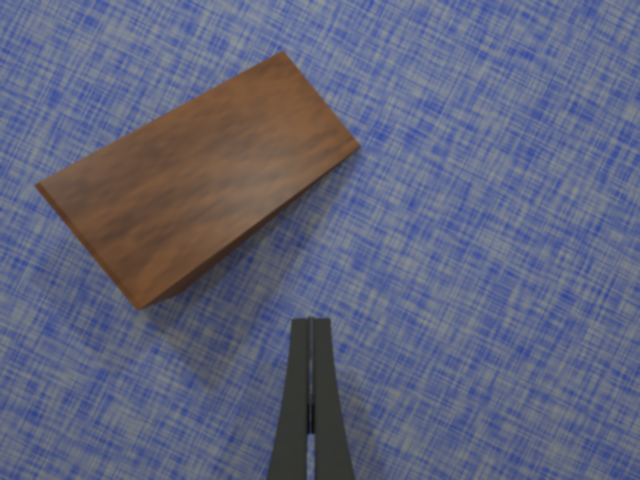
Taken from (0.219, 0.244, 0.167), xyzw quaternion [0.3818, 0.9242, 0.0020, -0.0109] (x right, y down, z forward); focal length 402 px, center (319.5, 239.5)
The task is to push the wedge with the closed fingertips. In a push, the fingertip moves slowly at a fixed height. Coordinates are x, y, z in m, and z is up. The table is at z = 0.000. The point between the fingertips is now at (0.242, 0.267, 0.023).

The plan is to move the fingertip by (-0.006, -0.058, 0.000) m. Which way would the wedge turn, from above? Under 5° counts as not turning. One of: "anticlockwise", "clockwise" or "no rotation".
no rotation

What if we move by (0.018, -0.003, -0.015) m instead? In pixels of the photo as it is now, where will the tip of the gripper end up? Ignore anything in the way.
(273, 351)
